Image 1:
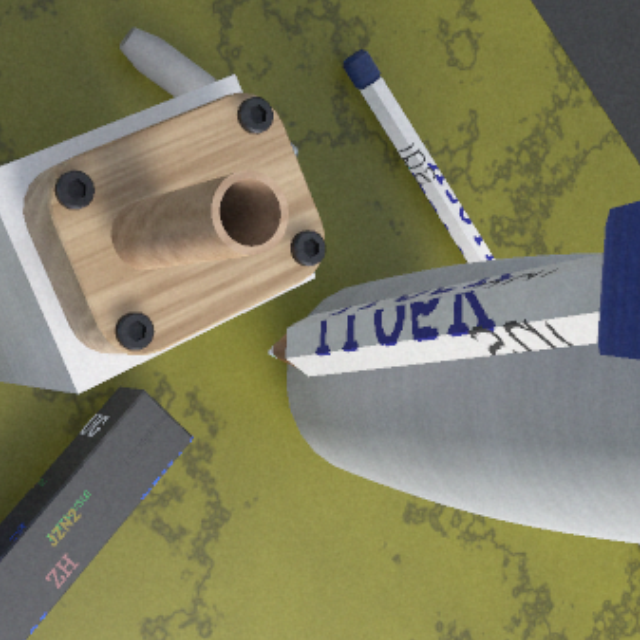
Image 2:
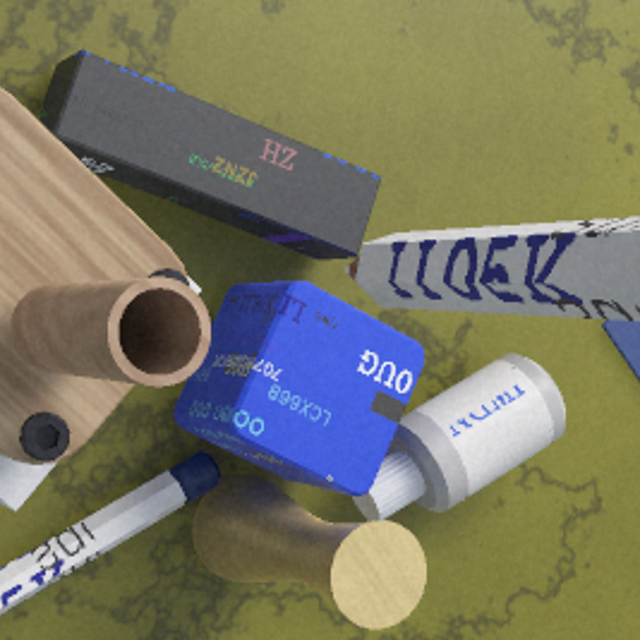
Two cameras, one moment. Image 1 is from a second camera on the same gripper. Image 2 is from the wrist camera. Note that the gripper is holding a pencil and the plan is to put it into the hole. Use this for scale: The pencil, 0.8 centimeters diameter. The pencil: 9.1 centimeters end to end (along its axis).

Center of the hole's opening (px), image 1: (250, 212)
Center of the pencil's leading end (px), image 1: (271, 352)
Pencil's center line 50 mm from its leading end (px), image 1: (496, 315)
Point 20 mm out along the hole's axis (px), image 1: (315, 198)
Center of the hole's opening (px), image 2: (160, 331)
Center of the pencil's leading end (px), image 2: (348, 270)
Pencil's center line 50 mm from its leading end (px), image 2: (580, 268)
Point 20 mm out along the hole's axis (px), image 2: (226, 334)
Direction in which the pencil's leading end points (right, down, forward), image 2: [-0.30, 0.00, 0.95]
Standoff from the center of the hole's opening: 9.6 mm
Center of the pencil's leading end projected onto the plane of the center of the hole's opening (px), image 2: (312, 272)
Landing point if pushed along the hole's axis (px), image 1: (241, 351)
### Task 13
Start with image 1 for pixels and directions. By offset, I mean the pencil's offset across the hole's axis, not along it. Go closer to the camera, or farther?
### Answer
Farther.
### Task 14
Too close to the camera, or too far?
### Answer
Too close.
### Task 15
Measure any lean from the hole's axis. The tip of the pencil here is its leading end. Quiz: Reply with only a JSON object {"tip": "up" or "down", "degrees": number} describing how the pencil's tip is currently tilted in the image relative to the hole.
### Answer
{"tip": "down", "degrees": 5}
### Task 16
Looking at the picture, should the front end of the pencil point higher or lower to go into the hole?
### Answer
higher
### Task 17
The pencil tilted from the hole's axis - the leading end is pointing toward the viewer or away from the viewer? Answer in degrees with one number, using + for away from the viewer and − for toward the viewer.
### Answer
-1
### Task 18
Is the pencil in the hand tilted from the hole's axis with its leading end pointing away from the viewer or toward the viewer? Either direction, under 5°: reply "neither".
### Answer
neither
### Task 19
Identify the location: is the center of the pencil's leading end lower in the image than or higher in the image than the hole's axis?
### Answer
Lower
